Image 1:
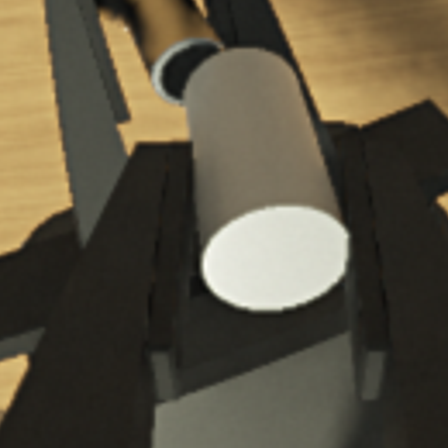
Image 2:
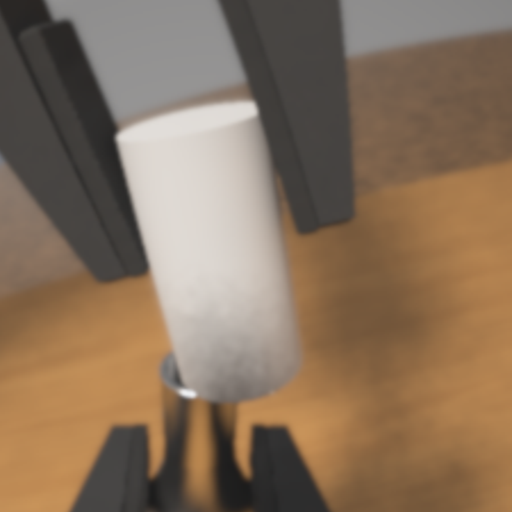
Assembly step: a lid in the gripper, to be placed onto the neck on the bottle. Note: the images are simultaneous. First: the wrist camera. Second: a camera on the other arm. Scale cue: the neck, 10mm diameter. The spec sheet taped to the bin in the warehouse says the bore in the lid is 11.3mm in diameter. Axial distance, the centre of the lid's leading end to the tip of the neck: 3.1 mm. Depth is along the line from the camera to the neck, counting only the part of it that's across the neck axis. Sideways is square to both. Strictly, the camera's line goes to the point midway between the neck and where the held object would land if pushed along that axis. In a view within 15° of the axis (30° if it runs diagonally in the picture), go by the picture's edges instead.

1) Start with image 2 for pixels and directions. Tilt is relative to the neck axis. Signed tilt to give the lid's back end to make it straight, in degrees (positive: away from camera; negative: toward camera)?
-4°
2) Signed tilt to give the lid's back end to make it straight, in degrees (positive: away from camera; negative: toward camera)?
-4°
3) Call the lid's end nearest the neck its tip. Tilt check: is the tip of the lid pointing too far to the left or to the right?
right
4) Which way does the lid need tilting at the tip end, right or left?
Left
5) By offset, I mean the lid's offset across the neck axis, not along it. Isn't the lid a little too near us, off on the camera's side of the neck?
Yes
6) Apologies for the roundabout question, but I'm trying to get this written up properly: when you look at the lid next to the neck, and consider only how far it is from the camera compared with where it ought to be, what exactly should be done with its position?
Move it farther from the camera
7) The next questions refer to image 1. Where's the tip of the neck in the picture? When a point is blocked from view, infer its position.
(191, 73)
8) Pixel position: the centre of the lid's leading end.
(241, 95)
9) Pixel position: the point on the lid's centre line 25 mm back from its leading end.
(272, 238)
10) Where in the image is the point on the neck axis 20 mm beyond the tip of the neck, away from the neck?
(247, 178)
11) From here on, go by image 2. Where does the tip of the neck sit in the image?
(199, 367)
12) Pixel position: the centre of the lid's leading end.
(242, 364)
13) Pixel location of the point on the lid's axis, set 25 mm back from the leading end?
(197, 151)
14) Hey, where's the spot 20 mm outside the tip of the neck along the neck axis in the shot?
(200, 216)
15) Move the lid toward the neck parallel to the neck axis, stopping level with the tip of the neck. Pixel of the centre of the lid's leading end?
(240, 385)
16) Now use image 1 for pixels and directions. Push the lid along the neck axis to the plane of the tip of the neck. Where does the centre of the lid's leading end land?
(233, 81)
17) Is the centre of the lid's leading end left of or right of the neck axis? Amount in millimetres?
Right, 4.0 mm
